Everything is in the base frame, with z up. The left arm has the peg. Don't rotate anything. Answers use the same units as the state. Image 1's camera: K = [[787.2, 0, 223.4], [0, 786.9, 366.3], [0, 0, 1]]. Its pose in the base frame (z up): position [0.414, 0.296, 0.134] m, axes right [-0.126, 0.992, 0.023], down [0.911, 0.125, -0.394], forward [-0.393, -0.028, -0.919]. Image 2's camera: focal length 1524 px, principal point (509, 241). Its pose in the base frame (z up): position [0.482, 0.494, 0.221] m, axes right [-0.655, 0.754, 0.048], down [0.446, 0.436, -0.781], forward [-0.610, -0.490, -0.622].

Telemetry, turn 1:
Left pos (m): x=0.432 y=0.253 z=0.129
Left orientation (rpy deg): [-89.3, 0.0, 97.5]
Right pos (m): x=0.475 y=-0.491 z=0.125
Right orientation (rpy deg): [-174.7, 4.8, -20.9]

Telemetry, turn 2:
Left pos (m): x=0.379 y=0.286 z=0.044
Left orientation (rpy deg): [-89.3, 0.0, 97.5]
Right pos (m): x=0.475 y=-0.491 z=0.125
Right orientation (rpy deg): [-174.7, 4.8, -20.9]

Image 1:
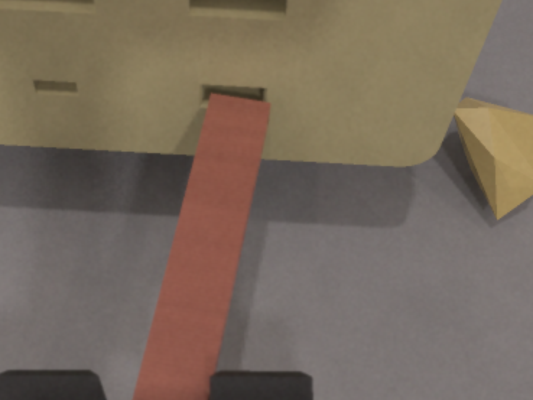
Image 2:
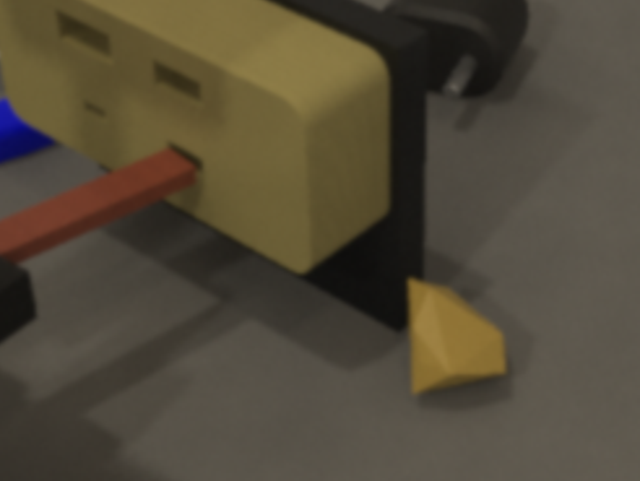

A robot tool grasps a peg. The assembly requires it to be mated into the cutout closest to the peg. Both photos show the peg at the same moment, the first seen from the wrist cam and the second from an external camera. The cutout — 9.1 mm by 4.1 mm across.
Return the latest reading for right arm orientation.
[-174.7, 4.8, -20.9]
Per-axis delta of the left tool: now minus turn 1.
x=-0.053 y=0.033 z=-0.085
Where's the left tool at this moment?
x=0.379 y=0.286 z=0.044
